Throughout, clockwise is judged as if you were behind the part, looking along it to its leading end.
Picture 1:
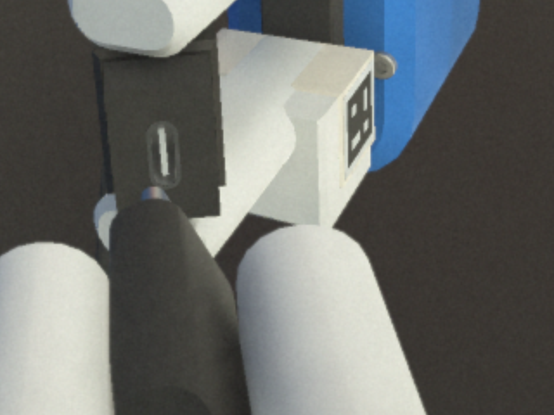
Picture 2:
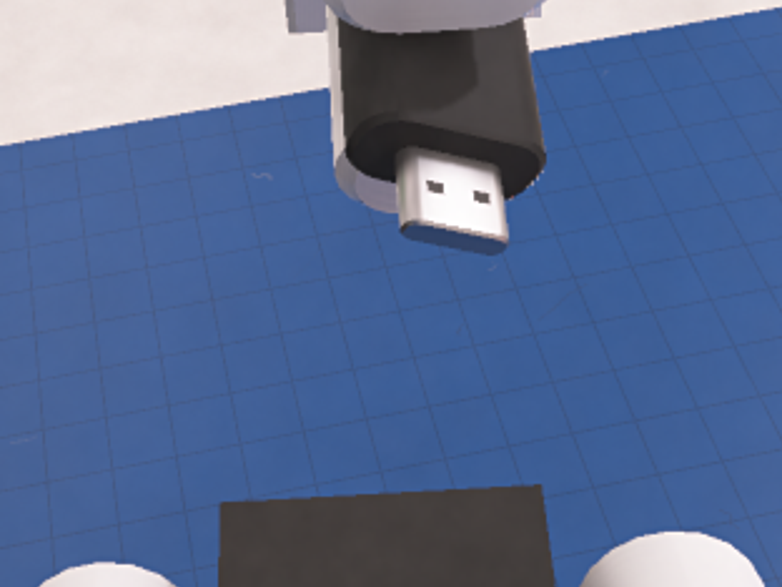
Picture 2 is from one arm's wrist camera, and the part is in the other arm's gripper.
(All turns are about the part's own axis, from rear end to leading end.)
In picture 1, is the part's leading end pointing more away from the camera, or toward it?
away
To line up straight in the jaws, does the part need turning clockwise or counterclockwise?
clockwise
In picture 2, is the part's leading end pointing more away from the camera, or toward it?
toward
